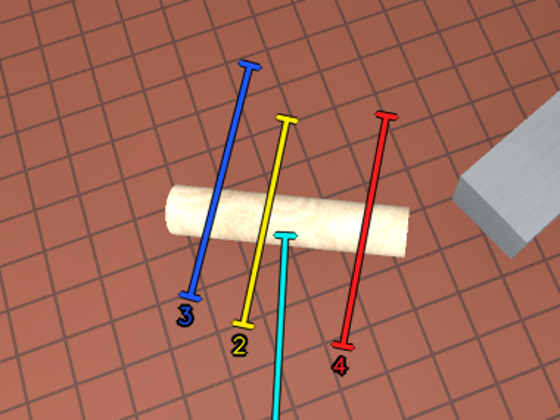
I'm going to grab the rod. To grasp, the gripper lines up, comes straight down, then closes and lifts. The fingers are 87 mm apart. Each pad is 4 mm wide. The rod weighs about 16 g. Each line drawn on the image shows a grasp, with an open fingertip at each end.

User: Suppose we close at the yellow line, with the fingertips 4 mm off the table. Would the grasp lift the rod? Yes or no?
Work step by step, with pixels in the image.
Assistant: Open fingertips: [243, 324] and [287, 119]
Way in: clear.
The fingers overlap it by 15 mm from their tips.
Width at the pads: 19 mm
Once gripped, the pads press on it head-on.
Weight: about 16 g
Center of mass: [290, 220], 11 mm horizontally from the middle of where it's gripped
The pads can hold that.
Answer: Yes
